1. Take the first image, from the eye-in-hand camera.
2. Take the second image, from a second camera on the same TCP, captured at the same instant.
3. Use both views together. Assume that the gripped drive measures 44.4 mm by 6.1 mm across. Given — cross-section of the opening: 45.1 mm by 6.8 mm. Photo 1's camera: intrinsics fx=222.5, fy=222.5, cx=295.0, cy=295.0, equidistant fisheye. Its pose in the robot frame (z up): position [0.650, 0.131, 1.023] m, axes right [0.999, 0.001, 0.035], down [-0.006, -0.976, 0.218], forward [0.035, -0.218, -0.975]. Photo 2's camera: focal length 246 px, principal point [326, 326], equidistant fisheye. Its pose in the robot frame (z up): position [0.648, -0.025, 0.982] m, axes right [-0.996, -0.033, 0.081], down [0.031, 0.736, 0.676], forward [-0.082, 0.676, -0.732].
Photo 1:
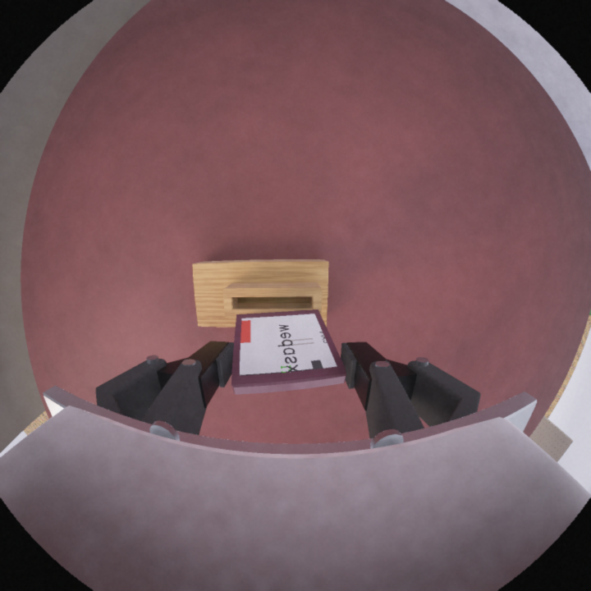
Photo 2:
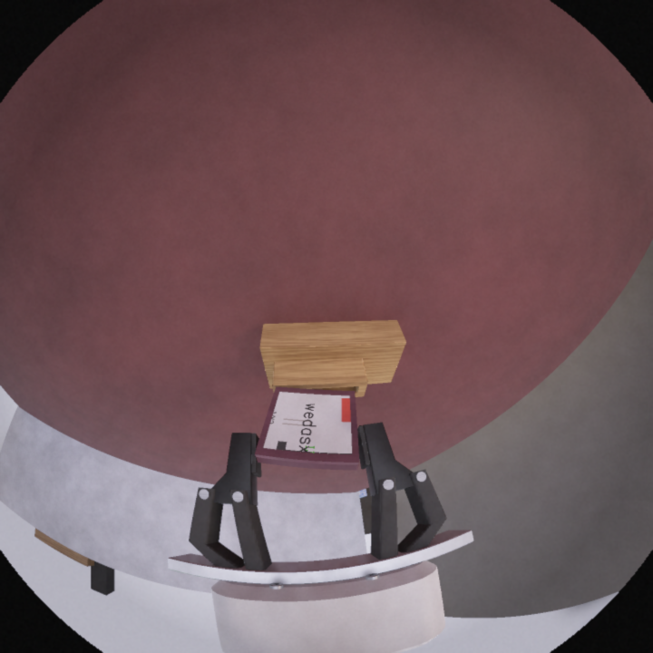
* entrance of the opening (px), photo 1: [272, 303]
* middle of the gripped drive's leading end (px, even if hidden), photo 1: [277, 315]
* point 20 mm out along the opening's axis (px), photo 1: [269, 313]
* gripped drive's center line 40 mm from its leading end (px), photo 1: [288, 370]
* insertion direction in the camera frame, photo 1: [-0.04, -0.22, 0.98]
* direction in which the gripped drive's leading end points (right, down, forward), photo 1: [-0.17, -0.48, 0.86]
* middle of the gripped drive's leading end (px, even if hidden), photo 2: [315, 392]
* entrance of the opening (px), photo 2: [320, 392]
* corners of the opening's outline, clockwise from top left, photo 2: [281, 390], [358, 386], [356, 392], [283, 396]
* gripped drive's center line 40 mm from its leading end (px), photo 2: [307, 449]
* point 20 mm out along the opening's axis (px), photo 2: [322, 422]
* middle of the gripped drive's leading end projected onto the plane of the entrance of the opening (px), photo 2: [314, 386]
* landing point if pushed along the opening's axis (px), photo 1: [278, 313]
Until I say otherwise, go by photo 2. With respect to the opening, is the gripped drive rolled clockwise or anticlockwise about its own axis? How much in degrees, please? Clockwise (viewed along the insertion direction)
0°
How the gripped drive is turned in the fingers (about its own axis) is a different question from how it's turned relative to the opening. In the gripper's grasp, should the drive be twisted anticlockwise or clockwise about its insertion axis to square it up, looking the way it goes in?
Anticlockwise
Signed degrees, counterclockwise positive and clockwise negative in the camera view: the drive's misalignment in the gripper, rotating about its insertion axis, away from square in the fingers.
-2°
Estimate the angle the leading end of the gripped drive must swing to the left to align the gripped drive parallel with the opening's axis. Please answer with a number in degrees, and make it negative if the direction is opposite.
7
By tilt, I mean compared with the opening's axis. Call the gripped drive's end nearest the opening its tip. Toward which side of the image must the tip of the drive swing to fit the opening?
Left
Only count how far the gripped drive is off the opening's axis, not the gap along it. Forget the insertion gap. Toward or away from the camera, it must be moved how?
Away from the camera
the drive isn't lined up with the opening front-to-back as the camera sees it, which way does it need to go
back, away from the camera
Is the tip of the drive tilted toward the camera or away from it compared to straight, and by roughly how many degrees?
Away from the camera, 17°
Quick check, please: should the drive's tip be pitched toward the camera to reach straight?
Yes
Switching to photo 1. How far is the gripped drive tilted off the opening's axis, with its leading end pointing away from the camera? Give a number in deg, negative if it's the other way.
-15
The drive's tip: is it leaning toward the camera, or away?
toward
